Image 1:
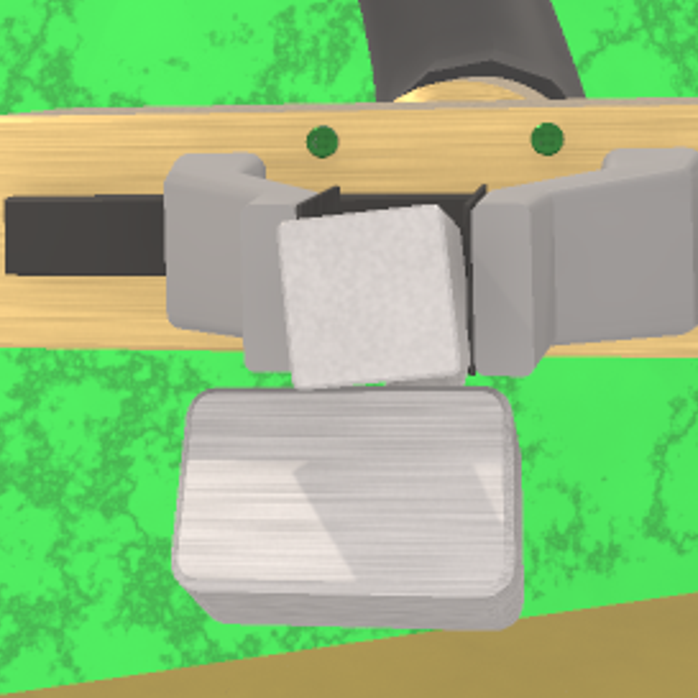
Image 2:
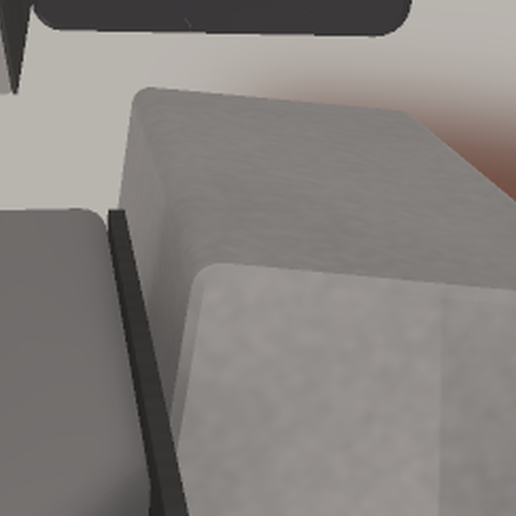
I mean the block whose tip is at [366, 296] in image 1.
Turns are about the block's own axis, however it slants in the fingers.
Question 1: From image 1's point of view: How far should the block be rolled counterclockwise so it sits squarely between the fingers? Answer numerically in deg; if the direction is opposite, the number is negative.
-6.4
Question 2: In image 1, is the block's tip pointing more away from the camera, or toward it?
Toward
